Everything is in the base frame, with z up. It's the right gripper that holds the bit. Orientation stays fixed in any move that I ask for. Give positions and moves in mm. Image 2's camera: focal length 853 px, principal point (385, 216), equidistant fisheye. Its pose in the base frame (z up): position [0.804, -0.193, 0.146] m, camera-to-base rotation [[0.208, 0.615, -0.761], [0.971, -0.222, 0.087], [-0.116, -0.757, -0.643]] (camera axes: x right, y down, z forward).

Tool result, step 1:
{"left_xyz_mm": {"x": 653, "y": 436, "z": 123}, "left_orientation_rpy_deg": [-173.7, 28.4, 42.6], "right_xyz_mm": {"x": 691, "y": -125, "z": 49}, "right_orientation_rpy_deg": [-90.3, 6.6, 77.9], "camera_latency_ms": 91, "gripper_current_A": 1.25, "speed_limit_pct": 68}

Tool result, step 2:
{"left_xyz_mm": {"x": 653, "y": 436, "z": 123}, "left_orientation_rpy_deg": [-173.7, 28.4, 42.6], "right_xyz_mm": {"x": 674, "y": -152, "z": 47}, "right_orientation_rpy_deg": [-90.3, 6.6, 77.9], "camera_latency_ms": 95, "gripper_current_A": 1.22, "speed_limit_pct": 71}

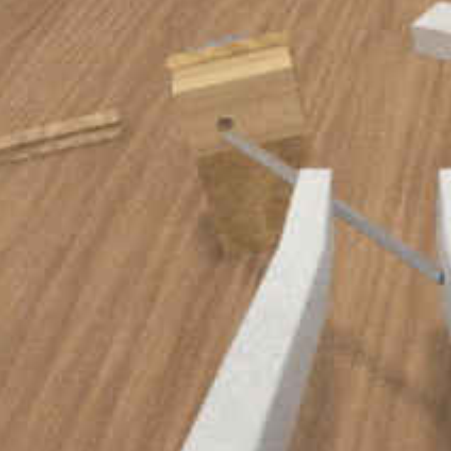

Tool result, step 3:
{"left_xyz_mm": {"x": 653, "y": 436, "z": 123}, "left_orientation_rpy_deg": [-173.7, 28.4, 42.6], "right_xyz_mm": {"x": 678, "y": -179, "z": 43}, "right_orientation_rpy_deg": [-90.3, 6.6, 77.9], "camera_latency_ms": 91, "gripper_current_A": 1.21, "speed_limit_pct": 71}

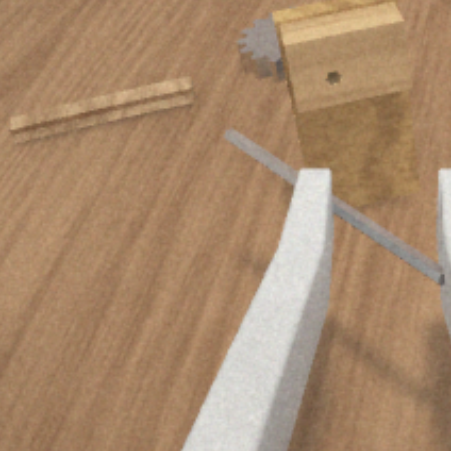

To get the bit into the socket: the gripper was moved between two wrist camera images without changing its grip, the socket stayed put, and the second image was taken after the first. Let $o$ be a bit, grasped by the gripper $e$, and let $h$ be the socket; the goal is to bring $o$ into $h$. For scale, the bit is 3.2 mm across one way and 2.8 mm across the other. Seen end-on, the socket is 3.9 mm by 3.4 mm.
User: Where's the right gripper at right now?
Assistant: {"x": 678, "y": -179, "z": 43}

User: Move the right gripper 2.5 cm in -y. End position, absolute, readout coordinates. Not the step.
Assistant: {"x": 678, "y": -204, "z": 43}

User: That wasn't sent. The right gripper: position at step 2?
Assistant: {"x": 674, "y": -152, "z": 47}
